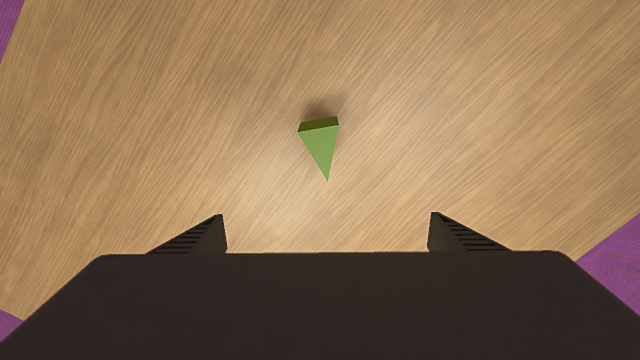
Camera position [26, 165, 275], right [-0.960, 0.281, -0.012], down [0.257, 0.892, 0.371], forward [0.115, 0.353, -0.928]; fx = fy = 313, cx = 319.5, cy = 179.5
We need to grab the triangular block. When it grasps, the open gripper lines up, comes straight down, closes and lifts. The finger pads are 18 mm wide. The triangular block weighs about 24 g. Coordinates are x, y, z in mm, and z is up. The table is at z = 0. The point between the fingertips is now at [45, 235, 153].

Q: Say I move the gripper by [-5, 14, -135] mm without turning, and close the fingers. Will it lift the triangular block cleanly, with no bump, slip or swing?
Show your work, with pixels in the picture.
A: Open fingertips: [283, 162] and [389, 160]
Their height above the table: 19 mm
Way in: clear.
The fingers overlap it by 18 mm from their tips.
Width at the pads: 14 mm
Once gripped, the pads press on it about 20° from head-on.
Weight: about 24 g
Center of mass: [321, 141], 18 mm horizontally from the middle of where it's gripped
The pads can hold that.
Answer: Yes.
